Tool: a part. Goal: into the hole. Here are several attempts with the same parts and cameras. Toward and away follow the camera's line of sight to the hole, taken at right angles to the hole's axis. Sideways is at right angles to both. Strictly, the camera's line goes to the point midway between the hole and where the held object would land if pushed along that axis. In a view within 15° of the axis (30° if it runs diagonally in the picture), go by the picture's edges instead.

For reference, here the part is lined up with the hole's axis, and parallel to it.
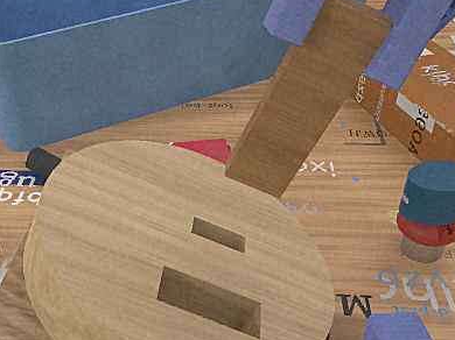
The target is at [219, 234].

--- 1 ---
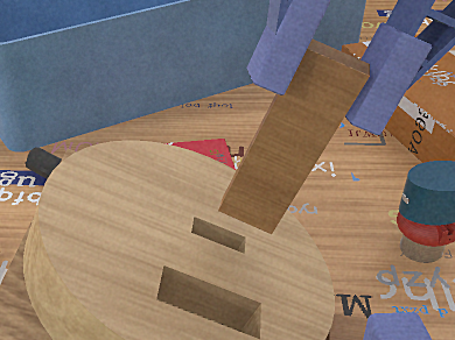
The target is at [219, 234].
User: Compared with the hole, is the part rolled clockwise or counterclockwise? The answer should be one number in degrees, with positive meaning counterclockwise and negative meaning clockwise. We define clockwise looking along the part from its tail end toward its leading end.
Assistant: -7

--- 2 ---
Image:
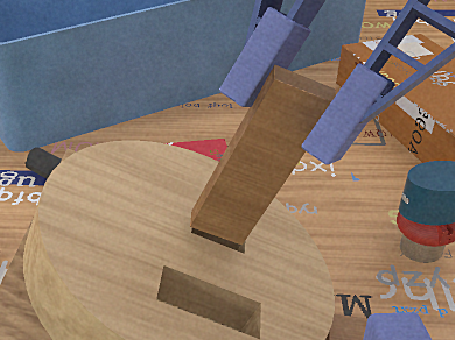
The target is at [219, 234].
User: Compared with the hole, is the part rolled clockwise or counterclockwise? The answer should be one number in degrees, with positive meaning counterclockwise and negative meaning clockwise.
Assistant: +4

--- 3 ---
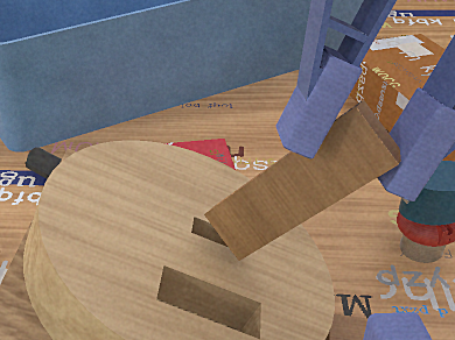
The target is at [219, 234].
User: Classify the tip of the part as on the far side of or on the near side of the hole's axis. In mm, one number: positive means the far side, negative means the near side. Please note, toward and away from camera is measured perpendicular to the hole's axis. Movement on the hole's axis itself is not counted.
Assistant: -5.3
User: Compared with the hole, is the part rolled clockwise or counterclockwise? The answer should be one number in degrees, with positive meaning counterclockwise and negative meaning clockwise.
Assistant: -24

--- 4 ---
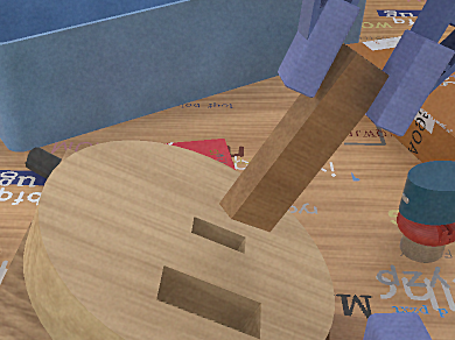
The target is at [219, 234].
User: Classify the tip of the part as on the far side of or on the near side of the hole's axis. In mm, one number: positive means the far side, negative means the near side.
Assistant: -2.6
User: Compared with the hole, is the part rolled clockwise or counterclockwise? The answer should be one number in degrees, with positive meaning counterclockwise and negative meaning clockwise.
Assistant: +30

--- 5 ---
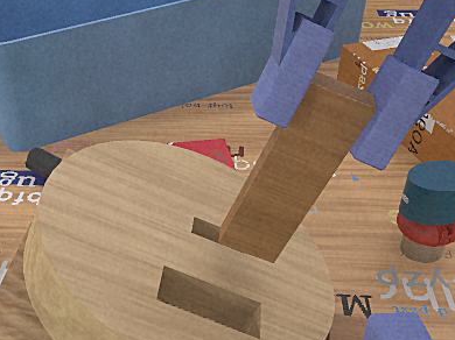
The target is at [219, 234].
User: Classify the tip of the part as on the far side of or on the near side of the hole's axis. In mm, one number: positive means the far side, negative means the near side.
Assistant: -8.7
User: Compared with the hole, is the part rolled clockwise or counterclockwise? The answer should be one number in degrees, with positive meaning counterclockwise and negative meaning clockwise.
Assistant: +1
